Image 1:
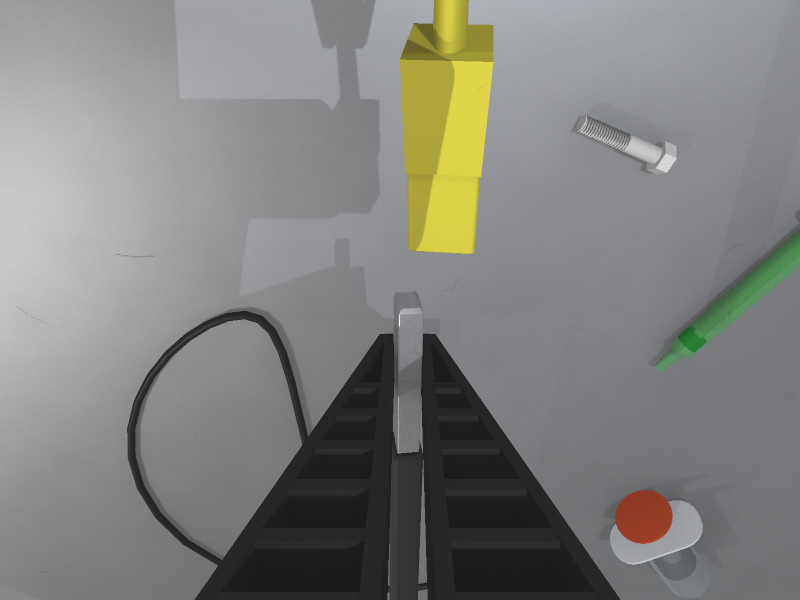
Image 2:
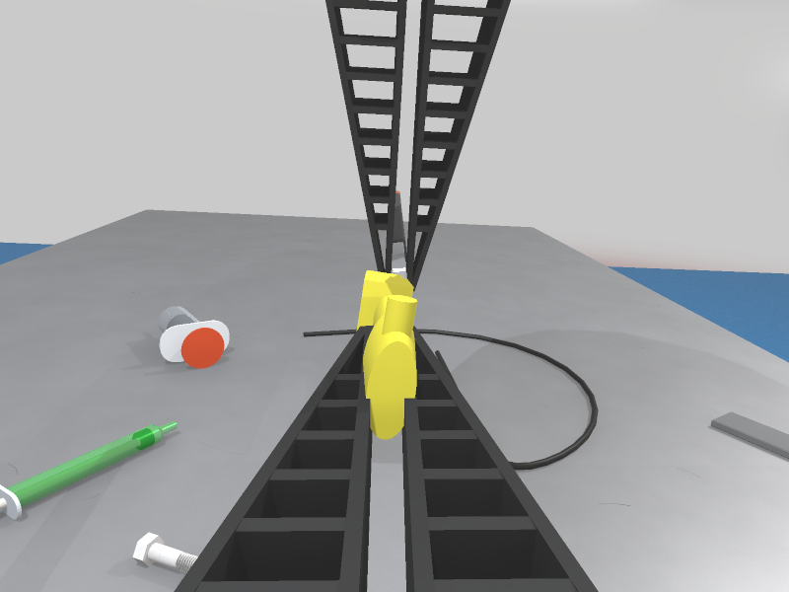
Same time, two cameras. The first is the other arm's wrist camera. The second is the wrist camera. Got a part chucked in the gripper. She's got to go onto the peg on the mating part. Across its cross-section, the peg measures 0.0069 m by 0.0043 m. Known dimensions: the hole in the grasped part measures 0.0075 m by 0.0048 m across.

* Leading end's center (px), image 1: (443, 231)
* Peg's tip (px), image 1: (408, 300)
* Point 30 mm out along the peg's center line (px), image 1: (411, 122)
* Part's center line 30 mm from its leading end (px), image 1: (450, 34)
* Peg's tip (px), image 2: (399, 280)
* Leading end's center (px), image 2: (380, 295)
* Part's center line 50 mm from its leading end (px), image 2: (386, 343)
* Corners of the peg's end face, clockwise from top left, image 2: (393, 271), (405, 270), (406, 289), (394, 290)
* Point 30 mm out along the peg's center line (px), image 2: (402, 317)
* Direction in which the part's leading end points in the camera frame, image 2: [-0.05, -0.18, 0.98]
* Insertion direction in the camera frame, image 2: [-0.02, -0.33, 0.94]
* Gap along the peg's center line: 12.6 mm
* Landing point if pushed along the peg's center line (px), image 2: (381, 281)
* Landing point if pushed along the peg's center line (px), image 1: (440, 298)
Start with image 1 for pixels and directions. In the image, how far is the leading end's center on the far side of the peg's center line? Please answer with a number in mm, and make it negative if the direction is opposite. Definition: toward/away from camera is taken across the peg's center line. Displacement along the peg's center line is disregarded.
0.7
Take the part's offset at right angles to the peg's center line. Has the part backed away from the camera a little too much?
Yes
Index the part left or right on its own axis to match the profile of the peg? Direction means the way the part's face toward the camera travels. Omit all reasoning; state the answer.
Right
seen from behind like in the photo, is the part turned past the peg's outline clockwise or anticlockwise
clockwise
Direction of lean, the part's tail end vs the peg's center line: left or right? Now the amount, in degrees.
Left, 1°
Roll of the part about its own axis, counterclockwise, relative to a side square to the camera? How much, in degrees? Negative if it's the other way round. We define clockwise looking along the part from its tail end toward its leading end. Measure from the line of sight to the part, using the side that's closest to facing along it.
-3
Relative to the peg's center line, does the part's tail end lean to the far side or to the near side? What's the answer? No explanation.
Near side
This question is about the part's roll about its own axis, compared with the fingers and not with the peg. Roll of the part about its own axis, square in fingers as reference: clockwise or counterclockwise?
Clockwise
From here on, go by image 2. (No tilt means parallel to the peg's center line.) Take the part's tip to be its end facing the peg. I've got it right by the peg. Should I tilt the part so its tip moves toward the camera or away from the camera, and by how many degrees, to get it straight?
Tip toward the camera, 9°
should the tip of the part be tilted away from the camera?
no
